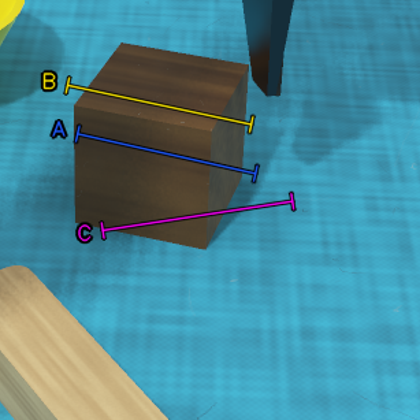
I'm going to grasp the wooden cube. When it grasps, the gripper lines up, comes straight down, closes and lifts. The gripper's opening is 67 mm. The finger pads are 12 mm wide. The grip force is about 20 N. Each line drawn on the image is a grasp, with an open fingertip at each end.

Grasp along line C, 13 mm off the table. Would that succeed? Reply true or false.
false
